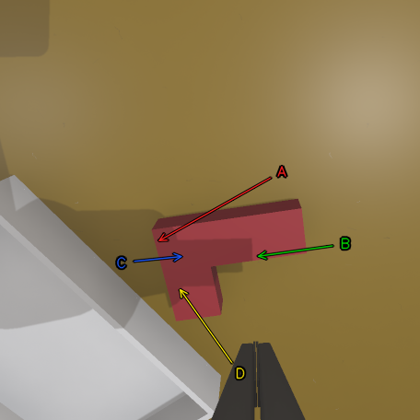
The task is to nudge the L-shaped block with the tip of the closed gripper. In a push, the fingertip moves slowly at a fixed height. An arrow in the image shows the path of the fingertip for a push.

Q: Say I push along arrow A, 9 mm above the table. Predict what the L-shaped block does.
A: It slides, and turns counterclockwise by about 10° (seen from above).
